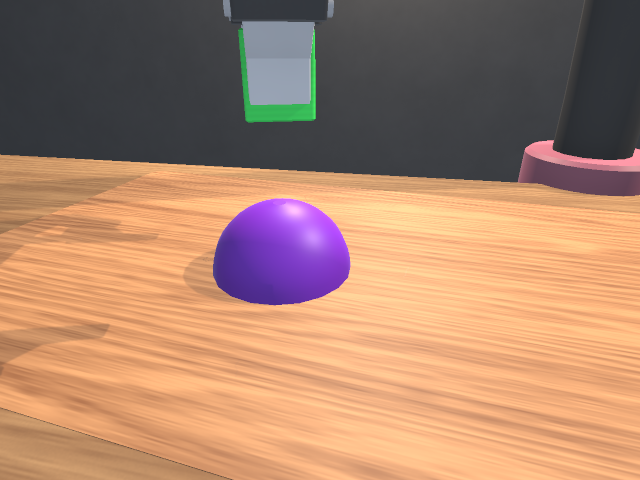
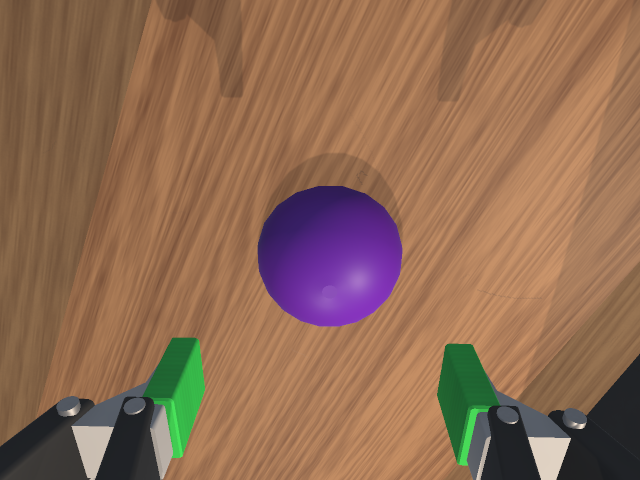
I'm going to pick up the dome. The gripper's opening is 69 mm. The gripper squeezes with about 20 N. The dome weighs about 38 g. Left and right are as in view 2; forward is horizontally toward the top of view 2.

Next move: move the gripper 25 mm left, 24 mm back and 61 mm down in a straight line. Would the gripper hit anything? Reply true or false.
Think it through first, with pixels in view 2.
Path of the gripper's tip: (321, 367) to (265, 313)
Height above the table: 72 mm to 11 mm
After 52 mm, a finger hits the dome at (364, 305).
Answer: true
